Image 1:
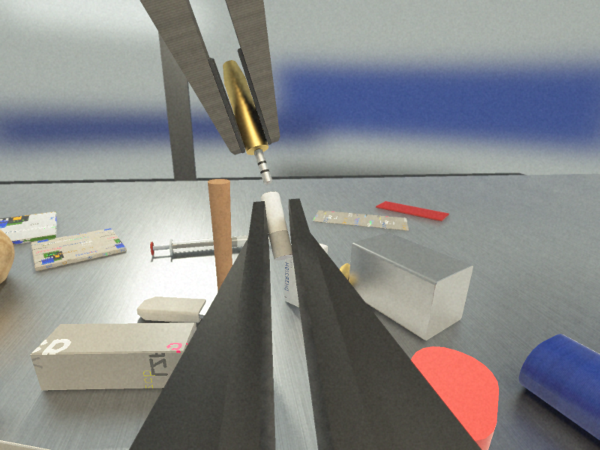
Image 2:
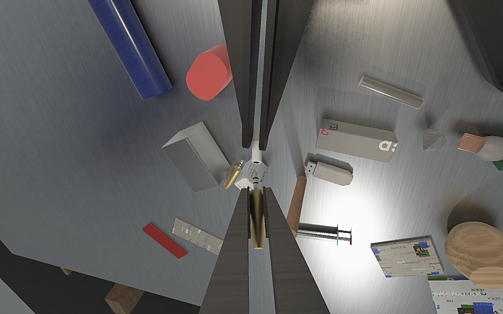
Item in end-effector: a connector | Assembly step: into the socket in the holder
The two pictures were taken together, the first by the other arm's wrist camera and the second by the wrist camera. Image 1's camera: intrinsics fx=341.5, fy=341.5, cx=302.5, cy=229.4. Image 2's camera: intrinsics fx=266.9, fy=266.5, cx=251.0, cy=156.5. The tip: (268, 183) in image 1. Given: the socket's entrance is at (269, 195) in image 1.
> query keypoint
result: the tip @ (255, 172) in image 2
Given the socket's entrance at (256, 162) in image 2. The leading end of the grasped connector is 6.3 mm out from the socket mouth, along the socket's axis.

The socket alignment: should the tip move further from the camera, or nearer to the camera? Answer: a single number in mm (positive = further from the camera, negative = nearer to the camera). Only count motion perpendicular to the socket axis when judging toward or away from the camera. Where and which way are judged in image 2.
-3.7
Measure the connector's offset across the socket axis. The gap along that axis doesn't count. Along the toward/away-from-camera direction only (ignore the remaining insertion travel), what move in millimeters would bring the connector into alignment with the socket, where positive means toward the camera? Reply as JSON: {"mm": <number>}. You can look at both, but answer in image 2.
{"mm": 3.7}
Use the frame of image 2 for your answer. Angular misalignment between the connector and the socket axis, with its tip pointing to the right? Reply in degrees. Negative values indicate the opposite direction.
-5
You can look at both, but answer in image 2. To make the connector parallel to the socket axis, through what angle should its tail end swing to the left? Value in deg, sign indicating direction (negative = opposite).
5
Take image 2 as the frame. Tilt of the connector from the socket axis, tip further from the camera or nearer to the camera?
further
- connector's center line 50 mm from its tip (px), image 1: (230, 67)
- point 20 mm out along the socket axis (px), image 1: (258, 147)
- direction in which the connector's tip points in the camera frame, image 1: [0.31, 0.94, -0.10]
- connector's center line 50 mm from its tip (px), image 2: (258, 246)
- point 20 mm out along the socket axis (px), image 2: (255, 190)
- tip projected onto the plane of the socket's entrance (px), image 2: (255, 164)
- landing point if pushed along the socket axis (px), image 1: (272, 198)
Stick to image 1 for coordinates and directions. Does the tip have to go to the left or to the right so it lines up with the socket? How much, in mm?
left, 0.6 mm
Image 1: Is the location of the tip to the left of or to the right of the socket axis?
right
